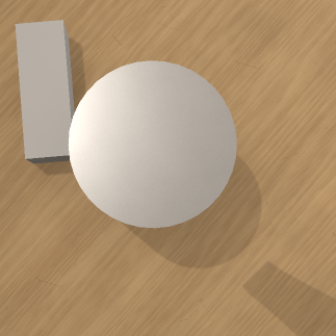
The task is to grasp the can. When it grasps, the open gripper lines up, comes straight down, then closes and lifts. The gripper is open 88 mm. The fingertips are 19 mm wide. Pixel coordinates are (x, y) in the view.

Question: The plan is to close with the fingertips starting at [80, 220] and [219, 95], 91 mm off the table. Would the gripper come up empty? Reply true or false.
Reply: false
